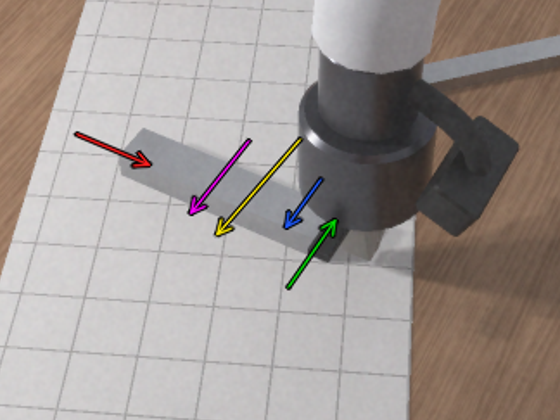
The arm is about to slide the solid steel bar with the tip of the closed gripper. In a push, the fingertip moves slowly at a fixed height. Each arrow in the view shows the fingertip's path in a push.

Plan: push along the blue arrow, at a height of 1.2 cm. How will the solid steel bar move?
It slides, and turns clockwise by about 20° (seen from above).
